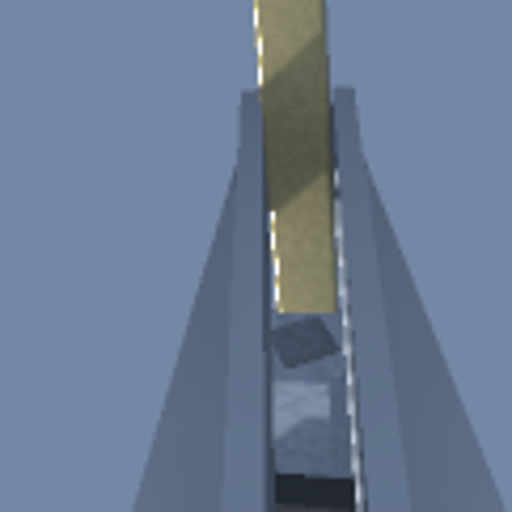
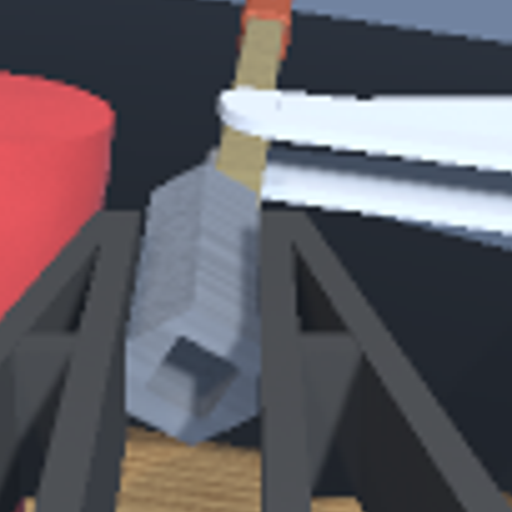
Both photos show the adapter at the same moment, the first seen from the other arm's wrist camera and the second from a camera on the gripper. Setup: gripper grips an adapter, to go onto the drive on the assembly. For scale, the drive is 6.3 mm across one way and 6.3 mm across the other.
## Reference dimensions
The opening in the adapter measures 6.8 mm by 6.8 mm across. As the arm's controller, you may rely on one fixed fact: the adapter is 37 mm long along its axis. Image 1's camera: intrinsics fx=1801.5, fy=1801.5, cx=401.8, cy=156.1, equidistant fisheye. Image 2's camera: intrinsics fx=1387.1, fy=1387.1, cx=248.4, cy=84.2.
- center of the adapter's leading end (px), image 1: (302, 341)
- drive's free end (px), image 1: (308, 291)
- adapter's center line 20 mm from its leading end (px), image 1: (309, 459)
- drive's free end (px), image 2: (236, 195)
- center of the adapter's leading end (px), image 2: (204, 219)
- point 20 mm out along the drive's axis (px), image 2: (224, 262)
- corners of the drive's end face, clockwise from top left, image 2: (214, 169), (264, 175), (258, 221), (208, 215)
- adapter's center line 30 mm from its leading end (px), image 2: (195, 341)
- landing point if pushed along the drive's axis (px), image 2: (212, 183)
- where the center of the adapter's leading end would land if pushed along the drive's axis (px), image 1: (297, 270)

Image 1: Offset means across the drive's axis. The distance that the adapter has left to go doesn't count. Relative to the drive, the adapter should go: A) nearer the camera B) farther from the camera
A

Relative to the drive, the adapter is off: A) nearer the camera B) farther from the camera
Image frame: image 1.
B

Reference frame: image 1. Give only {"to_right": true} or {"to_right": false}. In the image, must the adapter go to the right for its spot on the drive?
{"to_right": true}

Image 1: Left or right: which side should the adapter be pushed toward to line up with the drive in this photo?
right

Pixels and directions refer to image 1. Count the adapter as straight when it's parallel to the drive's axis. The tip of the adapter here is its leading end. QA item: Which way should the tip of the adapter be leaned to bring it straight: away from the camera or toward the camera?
The tip should be leaned 3° toward the camera.

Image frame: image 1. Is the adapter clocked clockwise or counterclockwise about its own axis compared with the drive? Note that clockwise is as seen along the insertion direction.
clockwise
